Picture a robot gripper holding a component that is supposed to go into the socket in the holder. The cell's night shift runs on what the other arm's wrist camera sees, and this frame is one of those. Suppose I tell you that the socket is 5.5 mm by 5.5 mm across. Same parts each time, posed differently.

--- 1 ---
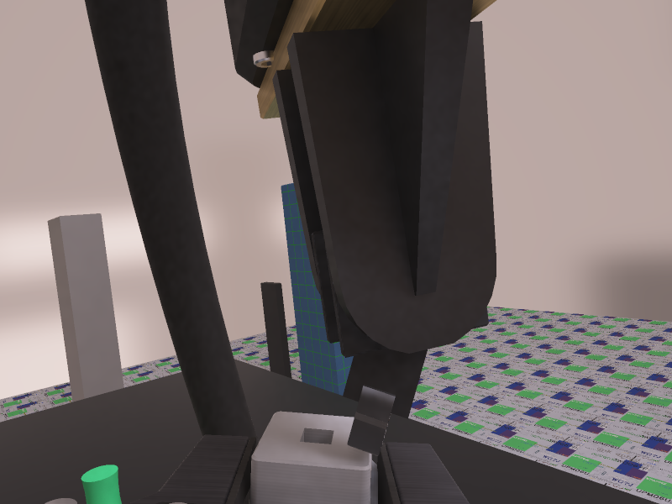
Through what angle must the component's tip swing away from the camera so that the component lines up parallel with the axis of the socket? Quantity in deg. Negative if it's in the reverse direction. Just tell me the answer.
1.4
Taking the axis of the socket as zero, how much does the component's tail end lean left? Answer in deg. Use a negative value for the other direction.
-12.3
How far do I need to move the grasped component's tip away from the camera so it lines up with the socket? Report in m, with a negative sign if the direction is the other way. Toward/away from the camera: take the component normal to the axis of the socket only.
0.0069
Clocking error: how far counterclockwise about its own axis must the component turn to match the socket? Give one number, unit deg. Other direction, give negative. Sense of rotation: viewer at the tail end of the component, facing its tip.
8.0
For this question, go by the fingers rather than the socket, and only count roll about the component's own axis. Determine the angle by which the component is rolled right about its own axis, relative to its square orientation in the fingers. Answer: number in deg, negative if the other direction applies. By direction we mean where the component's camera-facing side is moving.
-26.7
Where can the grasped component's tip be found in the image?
[365, 444]

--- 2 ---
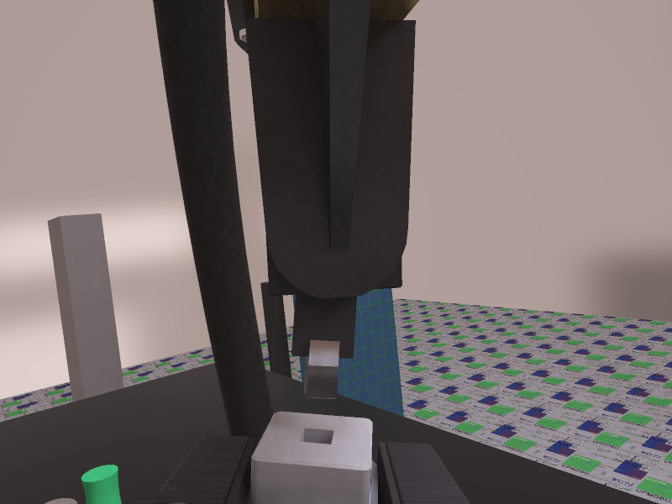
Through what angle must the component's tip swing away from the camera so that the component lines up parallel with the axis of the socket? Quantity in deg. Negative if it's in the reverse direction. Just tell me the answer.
9.9
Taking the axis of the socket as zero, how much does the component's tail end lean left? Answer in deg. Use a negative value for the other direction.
-1.0
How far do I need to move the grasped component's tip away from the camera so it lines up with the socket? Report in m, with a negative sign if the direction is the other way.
-0.0013
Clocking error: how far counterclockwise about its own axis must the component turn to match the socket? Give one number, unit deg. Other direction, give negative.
-13.3
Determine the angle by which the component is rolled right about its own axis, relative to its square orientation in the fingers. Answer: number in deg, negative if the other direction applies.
-0.4
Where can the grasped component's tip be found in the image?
[319, 395]

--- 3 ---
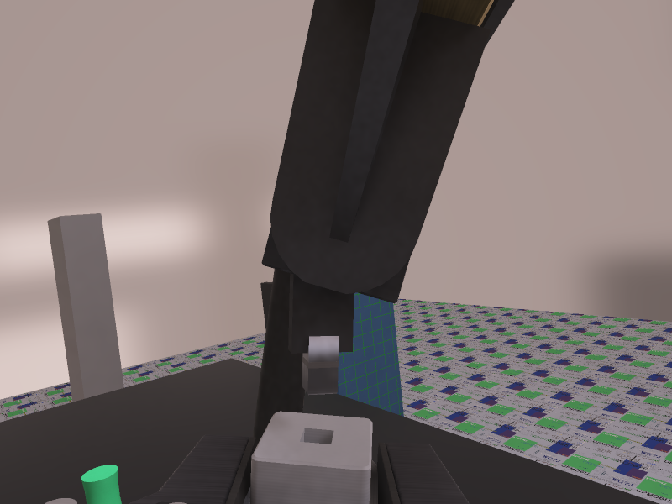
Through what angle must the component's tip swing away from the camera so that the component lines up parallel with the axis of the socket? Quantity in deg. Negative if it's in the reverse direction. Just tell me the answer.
5.0
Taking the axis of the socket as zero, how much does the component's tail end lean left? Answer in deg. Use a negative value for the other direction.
1.2
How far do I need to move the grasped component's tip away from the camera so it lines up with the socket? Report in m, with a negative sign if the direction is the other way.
0.0000
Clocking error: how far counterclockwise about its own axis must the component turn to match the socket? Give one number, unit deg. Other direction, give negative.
-19.5
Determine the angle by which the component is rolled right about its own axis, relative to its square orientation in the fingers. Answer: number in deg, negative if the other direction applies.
19.6
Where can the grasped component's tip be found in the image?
[319, 390]

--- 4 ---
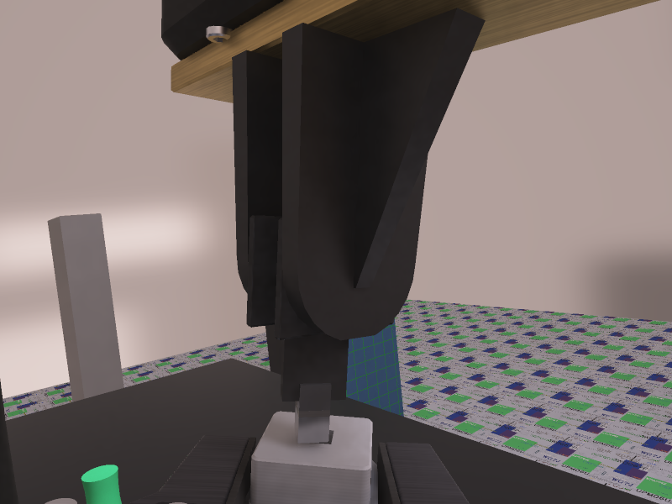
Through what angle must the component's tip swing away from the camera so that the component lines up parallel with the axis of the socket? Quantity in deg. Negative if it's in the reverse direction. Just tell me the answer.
0.0
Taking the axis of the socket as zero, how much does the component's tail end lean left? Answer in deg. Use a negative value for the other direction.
0.0
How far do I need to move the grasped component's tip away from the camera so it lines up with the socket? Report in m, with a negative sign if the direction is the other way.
0.0022
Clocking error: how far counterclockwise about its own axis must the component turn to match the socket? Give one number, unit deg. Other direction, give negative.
-16.0
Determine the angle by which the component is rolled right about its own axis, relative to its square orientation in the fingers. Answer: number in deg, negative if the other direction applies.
-26.5
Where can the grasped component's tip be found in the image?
[311, 436]

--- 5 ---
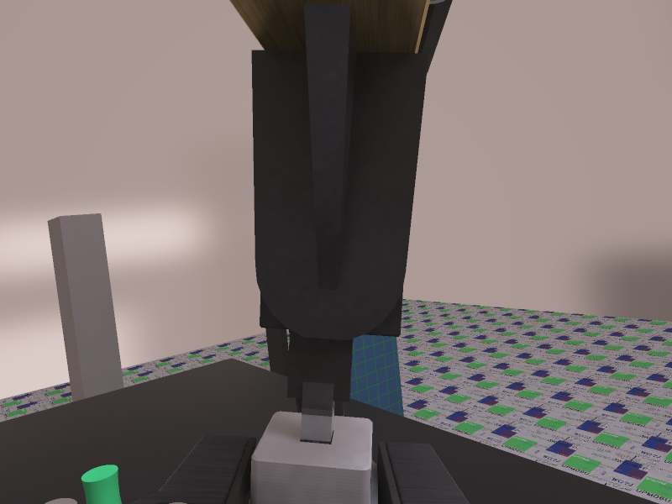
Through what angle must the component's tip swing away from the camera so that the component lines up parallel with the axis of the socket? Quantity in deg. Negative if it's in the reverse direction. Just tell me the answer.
0.0
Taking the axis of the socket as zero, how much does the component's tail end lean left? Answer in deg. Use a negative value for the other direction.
0.0
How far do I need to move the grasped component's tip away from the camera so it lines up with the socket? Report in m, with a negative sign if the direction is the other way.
0.0000
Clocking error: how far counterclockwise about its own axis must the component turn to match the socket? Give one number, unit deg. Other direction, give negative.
0.0
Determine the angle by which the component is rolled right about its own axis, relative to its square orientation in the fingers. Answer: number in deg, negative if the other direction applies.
0.0
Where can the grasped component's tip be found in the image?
[317, 434]

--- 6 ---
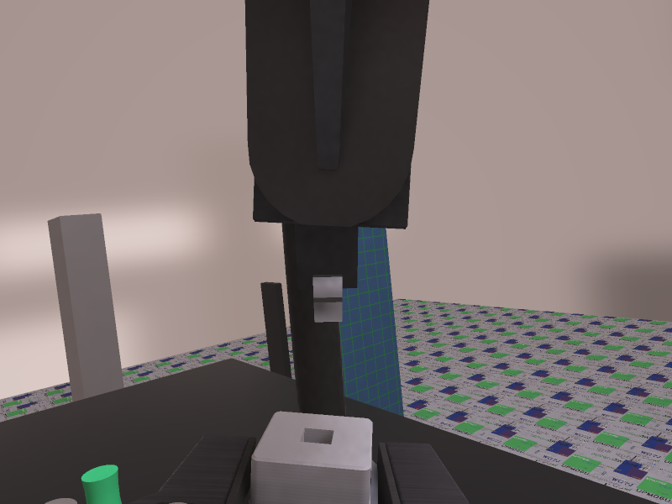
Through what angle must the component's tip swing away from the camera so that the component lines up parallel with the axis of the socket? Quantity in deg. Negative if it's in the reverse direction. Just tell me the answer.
-24.1
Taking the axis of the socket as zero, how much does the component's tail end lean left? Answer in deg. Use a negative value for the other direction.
3.2
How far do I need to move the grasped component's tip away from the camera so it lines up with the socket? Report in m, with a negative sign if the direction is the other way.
-0.0093
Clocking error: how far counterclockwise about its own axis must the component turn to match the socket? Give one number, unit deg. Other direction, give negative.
-6.5
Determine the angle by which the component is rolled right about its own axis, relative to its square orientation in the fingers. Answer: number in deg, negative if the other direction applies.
6.2
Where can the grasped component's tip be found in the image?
[328, 314]

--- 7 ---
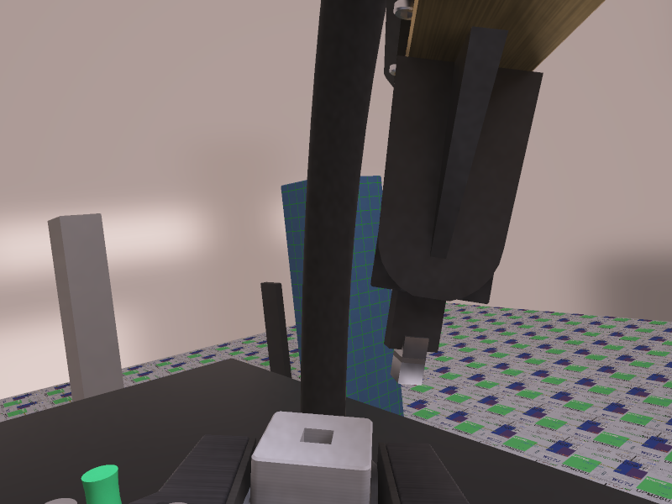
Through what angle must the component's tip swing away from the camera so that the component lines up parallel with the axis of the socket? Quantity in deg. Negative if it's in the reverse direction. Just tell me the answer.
0.9
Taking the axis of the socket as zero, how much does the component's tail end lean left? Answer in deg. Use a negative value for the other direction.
-5.5
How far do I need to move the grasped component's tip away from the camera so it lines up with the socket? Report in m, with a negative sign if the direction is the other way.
-0.0191
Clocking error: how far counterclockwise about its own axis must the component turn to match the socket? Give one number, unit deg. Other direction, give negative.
-16.7
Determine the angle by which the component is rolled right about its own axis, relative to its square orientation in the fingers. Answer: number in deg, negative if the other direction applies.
16.7
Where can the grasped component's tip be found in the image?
[405, 380]

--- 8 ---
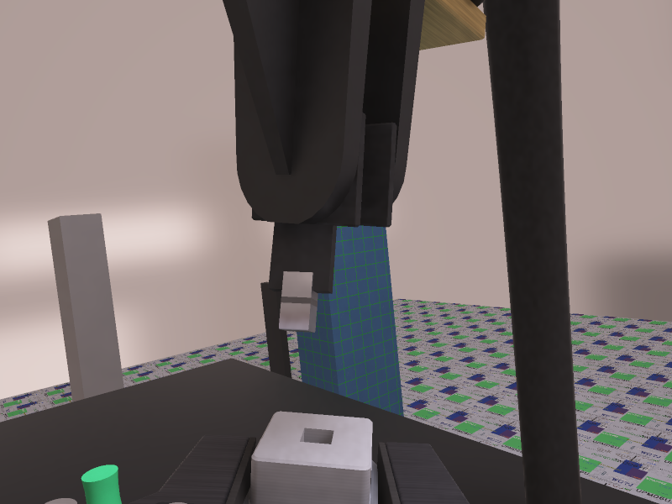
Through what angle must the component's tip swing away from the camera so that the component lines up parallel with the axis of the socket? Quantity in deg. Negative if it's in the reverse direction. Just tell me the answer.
16.7
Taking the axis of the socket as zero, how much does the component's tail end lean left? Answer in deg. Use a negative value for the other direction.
-1.8
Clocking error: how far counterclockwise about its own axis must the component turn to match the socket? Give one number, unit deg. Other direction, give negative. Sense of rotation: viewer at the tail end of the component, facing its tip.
6.2
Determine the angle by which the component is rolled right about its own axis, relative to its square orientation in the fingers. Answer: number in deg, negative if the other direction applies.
26.5
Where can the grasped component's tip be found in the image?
[297, 330]
